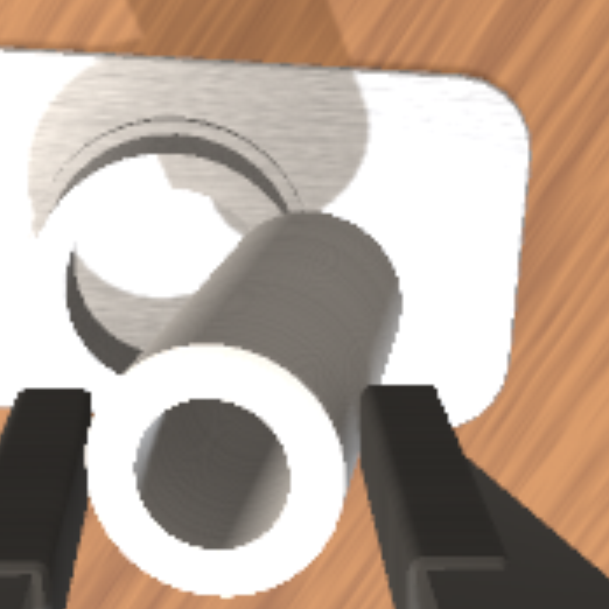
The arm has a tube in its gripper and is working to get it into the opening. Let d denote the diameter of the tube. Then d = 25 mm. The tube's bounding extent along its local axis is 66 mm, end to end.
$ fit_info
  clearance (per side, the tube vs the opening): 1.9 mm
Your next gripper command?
Tilt the tube's back end 11° right, pivoting on its leading end. Shift the tube 19.4 mm left. Then slide it straight in.
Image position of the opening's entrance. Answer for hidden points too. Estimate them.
(167, 289)
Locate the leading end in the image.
(309, 302)
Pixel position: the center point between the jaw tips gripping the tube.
(227, 430)
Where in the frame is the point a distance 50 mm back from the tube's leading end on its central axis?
(242, 419)
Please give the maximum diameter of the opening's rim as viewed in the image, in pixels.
205 px
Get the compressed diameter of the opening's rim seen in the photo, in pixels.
197 px
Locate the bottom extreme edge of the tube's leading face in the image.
(308, 391)
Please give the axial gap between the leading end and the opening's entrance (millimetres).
8.6 mm
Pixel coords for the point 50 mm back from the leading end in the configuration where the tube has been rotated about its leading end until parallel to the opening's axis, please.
(335, 430)
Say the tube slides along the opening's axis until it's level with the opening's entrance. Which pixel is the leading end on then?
(306, 285)
